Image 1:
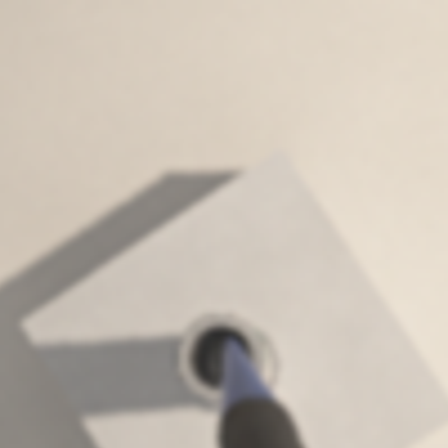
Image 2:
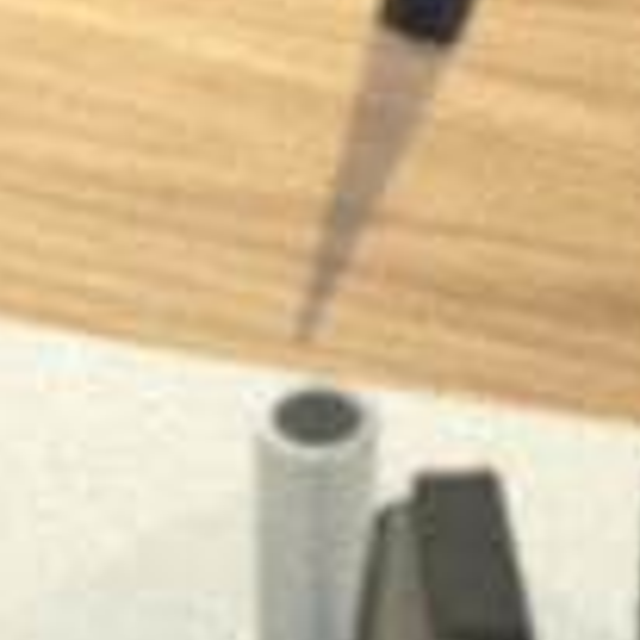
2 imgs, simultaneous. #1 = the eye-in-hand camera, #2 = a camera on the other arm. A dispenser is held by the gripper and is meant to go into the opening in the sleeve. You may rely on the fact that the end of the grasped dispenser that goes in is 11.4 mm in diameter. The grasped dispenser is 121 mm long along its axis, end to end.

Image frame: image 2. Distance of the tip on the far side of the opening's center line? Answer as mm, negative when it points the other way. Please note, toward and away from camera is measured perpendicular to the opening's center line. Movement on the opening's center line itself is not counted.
2.5
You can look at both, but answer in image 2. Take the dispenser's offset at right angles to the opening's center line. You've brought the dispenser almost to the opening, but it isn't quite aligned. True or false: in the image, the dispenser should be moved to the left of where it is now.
False
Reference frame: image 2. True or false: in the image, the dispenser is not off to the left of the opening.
False
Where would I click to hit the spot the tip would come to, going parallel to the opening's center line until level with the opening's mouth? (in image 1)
(234, 347)
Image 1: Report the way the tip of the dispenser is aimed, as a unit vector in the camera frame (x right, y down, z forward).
[-0.03, -0.30, 0.95]
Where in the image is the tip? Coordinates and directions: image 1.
(231, 344)
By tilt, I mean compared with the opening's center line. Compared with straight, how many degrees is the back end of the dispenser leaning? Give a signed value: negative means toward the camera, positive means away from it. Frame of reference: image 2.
+12°
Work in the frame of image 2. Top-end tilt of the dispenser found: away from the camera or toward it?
The top end is tilted 12° away from the camera.
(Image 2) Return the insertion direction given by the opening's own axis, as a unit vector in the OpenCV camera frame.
[-0.02, 0.87, 0.50]
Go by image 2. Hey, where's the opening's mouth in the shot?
(316, 417)
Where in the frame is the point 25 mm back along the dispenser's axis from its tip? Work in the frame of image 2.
(357, 189)
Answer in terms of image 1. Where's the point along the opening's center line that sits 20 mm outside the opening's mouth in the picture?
(213, 352)
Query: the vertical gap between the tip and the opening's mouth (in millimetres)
12.2 mm
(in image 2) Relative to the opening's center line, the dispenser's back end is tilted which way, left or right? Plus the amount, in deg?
Right, 18°
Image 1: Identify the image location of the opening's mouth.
(220, 357)
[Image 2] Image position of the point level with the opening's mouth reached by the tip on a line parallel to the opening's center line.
(299, 406)
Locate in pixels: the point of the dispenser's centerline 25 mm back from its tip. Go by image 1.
(242, 383)
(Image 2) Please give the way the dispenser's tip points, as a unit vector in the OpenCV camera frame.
[-0.32, 0.90, 0.30]
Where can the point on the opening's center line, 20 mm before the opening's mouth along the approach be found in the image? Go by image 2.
(318, 309)
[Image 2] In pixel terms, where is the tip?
(300, 341)
